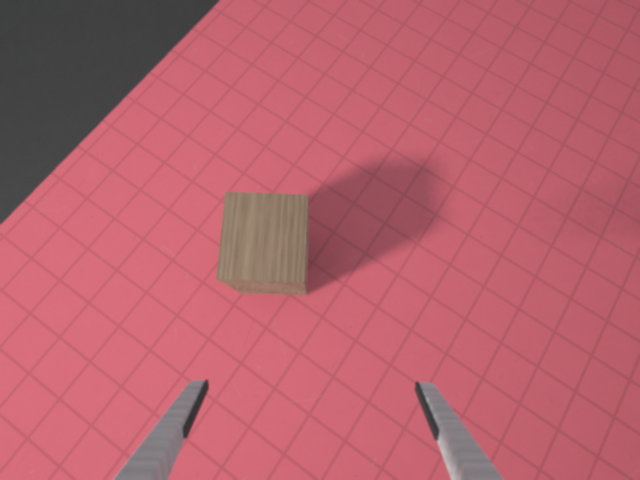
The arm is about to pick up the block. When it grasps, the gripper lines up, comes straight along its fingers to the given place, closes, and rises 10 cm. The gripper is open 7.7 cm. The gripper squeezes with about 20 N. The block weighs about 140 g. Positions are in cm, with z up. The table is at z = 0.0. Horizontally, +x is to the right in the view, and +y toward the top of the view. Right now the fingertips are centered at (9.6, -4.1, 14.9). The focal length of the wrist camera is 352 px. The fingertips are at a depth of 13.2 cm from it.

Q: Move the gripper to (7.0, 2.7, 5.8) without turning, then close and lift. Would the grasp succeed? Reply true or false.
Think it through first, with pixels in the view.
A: Open fingertips: (216, 256) and (330, 257)
Their height above the table: 5.8 cm
Way in: clear.
The fingers overlap it by 2.3 cm from their tips.
Width at the pads: 5.3 cm
Once gripped, the pads press on it head-on.
Weight: about 140 g
Center of mass: (270, 249)
The pads can hold that.
Answer: true
